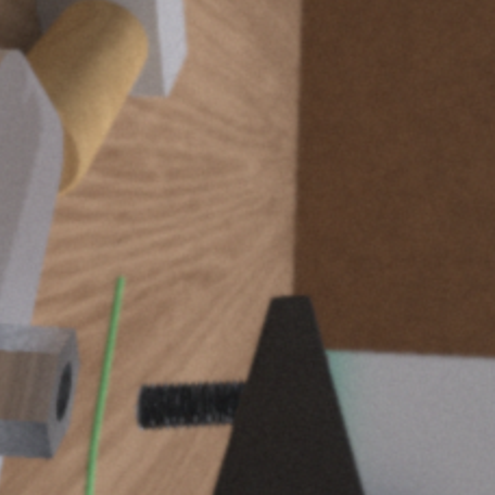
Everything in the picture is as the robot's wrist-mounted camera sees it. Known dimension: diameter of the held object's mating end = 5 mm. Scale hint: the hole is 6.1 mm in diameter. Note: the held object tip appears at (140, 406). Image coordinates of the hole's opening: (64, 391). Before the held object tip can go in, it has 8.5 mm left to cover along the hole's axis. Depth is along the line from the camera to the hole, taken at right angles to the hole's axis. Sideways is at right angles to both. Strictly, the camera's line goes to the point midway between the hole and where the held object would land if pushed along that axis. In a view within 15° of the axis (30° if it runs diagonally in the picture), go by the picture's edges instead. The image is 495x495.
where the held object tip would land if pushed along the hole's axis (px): (66, 402)
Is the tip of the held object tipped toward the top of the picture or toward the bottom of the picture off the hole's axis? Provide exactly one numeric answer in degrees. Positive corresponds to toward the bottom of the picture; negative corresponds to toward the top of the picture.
+5.4
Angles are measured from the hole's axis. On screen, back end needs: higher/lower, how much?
Lower, 5.4°
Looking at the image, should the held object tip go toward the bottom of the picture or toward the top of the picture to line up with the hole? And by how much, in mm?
up, 1.1 mm
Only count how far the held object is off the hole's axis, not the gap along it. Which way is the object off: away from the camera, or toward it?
away
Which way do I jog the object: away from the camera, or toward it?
toward
